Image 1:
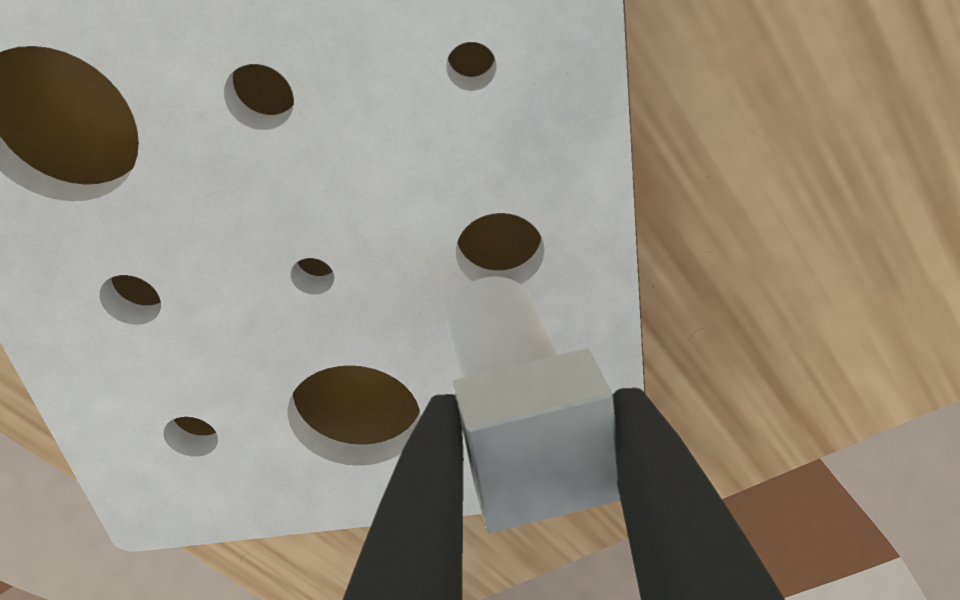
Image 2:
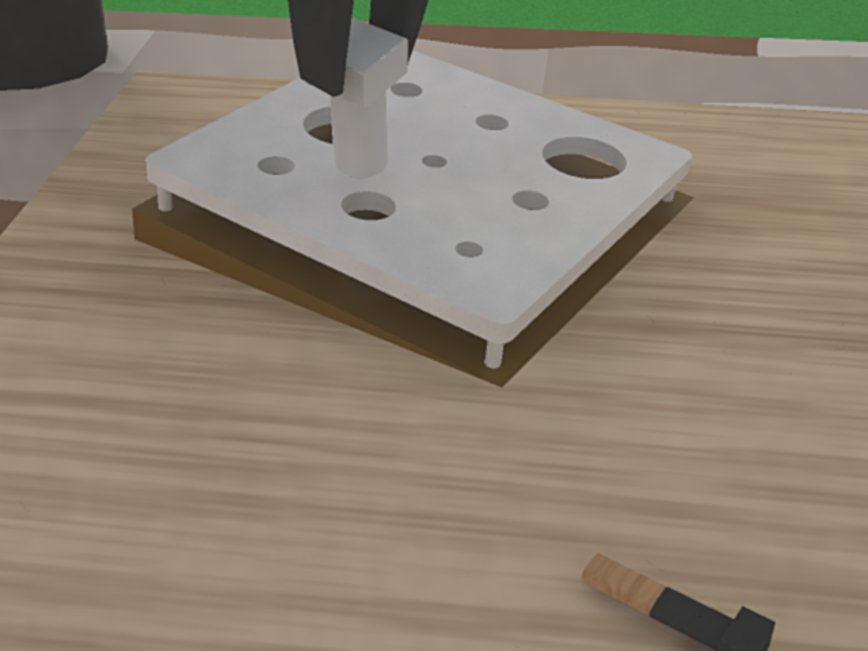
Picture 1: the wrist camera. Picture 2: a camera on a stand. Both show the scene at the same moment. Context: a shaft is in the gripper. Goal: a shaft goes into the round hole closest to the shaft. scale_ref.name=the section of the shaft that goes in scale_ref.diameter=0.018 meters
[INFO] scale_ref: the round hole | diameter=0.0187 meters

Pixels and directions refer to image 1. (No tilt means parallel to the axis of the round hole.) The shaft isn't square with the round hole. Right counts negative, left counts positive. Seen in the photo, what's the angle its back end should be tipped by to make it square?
10°

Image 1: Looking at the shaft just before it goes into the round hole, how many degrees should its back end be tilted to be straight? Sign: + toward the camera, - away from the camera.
-3°

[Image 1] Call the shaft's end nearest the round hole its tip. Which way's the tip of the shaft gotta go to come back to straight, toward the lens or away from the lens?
Toward

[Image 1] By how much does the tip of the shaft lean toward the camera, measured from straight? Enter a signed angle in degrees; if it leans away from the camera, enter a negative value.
-3°

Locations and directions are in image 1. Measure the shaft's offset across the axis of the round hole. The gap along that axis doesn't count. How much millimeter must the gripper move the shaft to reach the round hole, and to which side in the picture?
3.0 mm to the right

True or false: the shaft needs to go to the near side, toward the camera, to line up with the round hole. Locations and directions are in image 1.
True
